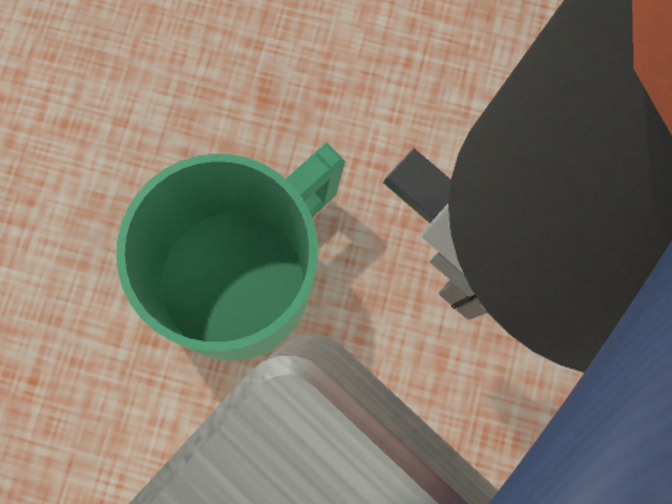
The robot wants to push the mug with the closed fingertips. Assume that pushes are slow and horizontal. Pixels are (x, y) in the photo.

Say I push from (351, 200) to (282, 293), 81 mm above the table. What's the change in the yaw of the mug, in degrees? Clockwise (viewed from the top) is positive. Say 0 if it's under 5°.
32

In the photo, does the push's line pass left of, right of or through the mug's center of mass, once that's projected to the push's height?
Right of it

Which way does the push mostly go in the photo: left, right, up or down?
down
